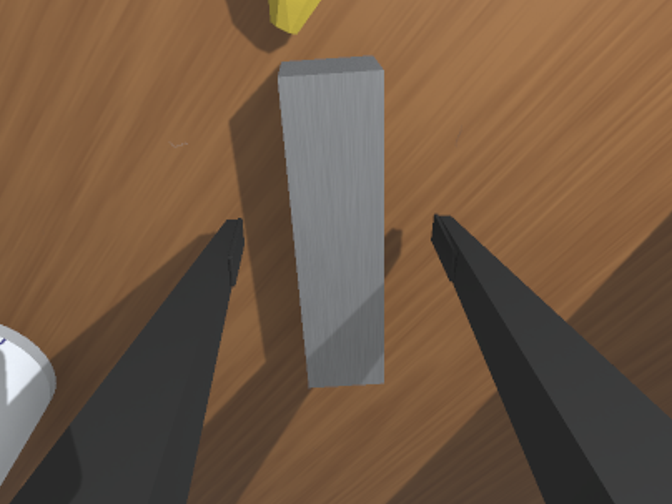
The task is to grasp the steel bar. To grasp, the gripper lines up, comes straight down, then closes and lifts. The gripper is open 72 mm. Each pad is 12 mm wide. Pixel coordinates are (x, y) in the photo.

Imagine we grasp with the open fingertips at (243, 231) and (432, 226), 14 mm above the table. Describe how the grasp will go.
It's held firmly, and lifts cleanly.
